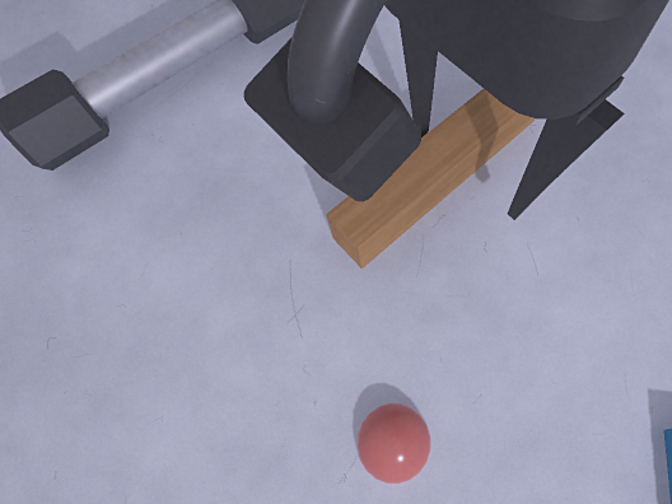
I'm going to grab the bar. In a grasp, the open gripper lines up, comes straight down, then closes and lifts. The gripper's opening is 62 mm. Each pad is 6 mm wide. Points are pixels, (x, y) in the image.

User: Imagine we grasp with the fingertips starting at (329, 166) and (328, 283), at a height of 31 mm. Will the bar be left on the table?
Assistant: Yes.
